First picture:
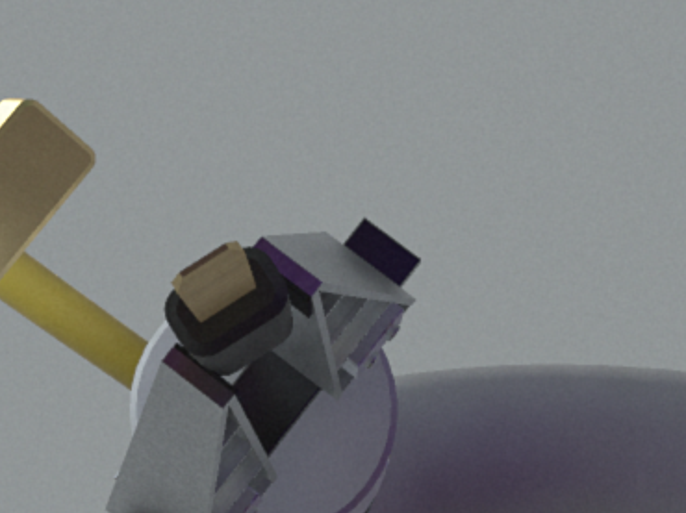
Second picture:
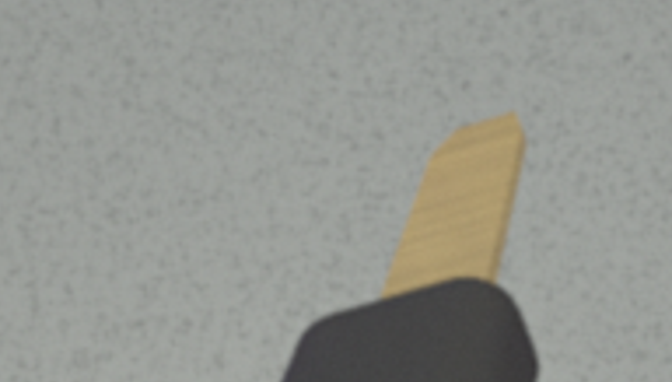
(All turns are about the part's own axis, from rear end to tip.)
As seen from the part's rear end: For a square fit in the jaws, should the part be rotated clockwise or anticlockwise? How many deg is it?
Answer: 20° clockwise
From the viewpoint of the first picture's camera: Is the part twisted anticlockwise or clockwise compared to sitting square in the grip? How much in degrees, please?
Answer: 20° clockwise
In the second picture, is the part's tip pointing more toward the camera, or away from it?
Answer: away
